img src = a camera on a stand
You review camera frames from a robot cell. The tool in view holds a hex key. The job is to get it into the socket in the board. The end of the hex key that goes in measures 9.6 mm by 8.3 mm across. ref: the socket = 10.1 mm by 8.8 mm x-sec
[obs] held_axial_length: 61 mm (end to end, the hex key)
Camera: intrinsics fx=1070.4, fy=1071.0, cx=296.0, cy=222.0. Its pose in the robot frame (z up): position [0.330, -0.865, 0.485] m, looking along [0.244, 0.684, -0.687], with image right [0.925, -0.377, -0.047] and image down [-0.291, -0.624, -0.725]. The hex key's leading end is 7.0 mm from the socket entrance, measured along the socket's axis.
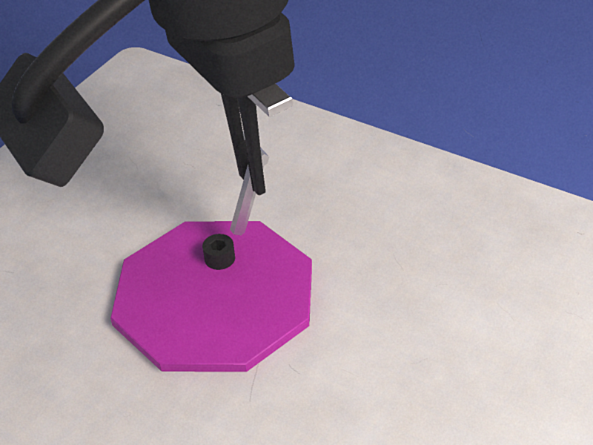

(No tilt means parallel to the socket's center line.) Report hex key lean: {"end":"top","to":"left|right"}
{"end":"top","to":"right"}

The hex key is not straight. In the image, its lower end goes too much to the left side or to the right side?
left

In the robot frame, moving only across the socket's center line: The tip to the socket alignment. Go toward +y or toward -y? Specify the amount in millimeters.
+y, 1.2 mm

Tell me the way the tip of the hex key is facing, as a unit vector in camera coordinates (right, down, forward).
[-0.25, 0.79, 0.55]

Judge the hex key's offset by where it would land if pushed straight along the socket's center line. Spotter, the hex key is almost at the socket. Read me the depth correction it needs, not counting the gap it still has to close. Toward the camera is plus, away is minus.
+2.0 mm

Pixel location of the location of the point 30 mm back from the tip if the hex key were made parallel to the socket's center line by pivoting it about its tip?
[232, 195]

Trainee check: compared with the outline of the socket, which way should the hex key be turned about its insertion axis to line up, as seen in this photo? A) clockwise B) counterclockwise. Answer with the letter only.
A

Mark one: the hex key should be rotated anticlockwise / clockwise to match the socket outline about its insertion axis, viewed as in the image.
clockwise

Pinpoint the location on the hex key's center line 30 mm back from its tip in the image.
[248, 192]

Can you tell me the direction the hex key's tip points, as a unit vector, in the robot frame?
[-0.33, -0.02, -0.94]

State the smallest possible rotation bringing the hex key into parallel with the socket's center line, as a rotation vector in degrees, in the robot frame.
[1, -19, 0]

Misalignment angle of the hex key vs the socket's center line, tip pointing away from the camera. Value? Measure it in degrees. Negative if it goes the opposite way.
-6

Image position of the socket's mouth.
[217, 244]

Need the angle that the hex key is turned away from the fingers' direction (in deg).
22°

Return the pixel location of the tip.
[237, 231]

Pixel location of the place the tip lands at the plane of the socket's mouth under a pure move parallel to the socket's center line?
[238, 239]
